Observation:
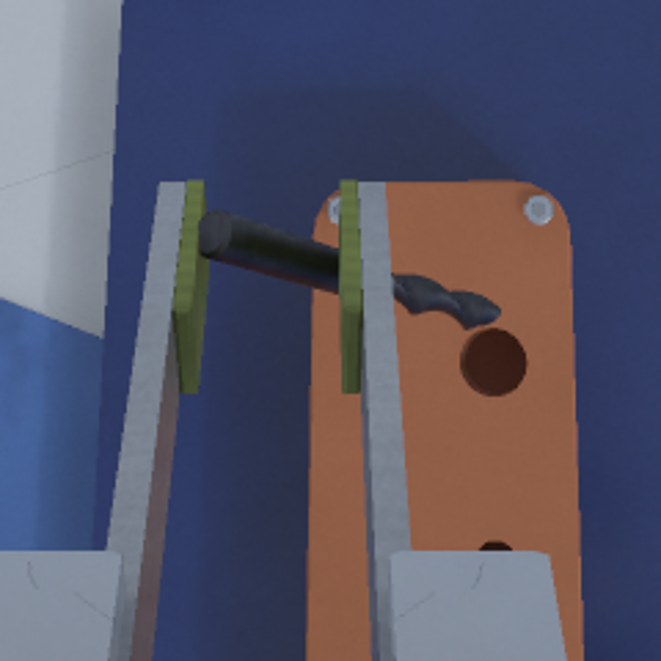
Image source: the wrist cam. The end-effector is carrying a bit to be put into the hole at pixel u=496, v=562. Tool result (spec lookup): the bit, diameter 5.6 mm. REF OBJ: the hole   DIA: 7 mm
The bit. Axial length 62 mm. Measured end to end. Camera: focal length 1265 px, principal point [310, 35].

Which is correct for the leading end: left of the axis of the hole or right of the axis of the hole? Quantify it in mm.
1.8 mm right
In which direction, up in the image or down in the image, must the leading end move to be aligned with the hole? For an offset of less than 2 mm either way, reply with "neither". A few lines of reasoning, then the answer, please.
Leading end at [485, 316], hole at [496, 562]
Gap along the axis ≈ 41.5 mm
Pushed straight in, it lands at [498, 322]
Its miss has a component of 240.3 px up in the image
Scale that way ≈ 5.96 px/mm
Offset = 240.3 / 5.96 = 40.3 mm
=> Down
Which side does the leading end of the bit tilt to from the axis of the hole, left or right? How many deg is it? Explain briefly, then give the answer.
Leading end at [485, 316]
50 mm back along its center line: [274, 252]
If it were straight, that would be at [461, 305]
The difference has a component of 192.8 px left
At about 8.62 px/mm, that's 192.8 / 8.62 = 22.4 mm
Its back end leans asin(22.4 / 50) = 27° that way, so its leading end points right
=> 27° right
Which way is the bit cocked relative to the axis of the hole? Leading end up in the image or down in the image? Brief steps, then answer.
Leading end at [485, 316]
50 mm back along its center line: [274, 252]
If it were straight, that would be at [461, 305]
The difference has a component of 57.2 px up in the image
At about 8.85 px/mm, that's 57.2 / 8.85 = 6.5 mm
Its back end leans asin(6.5 / 50) = 7° that way, so its leading end points down in the image
=> Down
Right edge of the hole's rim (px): [516, 562]
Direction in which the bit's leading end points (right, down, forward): [0.60, 0.31, 0.73]
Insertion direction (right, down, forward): [0.19, 0.24, 0.95]
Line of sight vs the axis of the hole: 9°
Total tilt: 28°
